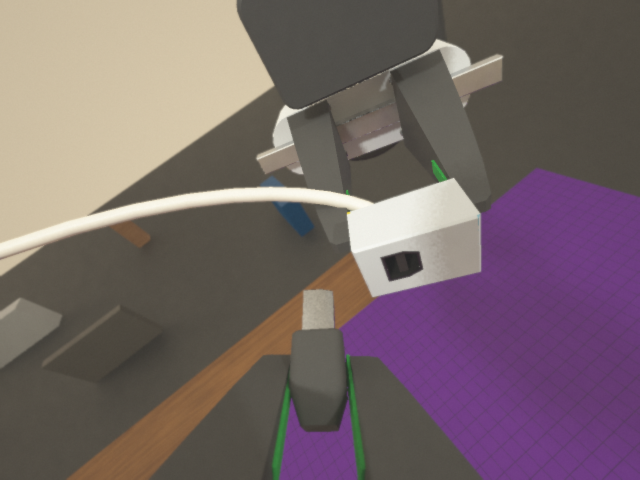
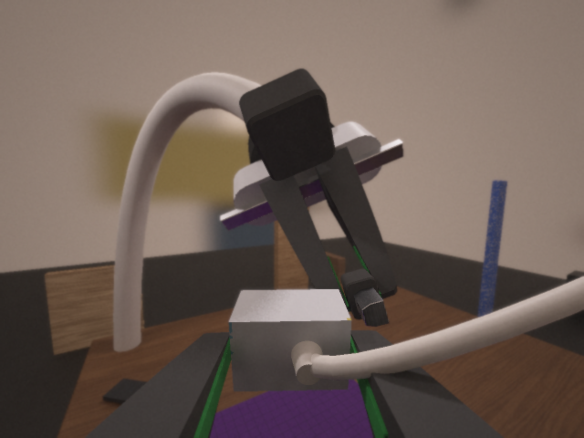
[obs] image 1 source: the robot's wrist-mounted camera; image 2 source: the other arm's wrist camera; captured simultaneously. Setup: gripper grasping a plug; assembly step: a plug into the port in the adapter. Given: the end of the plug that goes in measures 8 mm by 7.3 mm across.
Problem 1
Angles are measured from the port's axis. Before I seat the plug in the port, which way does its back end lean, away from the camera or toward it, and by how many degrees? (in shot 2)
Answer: Away from the camera, by 6.4 degrees.
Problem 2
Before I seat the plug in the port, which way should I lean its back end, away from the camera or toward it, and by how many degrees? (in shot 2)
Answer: Toward the camera, by 6.4 degrees.
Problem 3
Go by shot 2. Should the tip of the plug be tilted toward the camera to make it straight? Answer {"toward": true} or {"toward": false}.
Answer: {"toward": false}
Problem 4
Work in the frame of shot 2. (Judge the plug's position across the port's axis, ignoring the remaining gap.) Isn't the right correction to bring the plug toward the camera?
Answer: Yes
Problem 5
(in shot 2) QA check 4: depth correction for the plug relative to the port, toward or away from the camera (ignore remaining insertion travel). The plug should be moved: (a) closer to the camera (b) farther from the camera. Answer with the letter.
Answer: a
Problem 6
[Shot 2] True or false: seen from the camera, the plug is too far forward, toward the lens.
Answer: False
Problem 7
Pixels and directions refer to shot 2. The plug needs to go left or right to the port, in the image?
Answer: Left
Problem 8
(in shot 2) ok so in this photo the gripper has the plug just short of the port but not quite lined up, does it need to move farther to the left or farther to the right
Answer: farther to the left
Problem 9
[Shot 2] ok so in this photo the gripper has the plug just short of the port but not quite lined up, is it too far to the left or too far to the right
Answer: too far to the right
